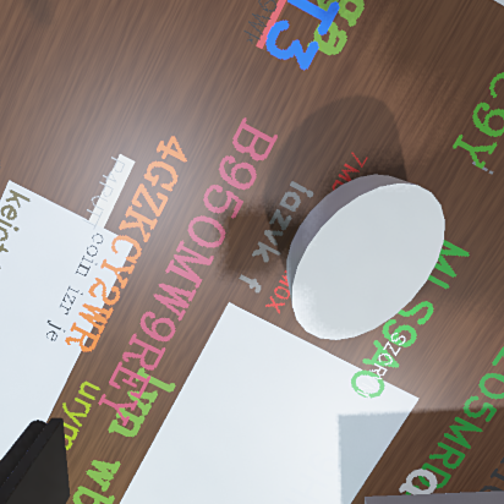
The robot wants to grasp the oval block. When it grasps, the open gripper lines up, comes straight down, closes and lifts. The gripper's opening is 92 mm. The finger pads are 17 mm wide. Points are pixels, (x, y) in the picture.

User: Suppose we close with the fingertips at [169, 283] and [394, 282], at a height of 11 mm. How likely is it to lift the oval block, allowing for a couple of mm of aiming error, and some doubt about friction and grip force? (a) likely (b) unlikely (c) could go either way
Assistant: b
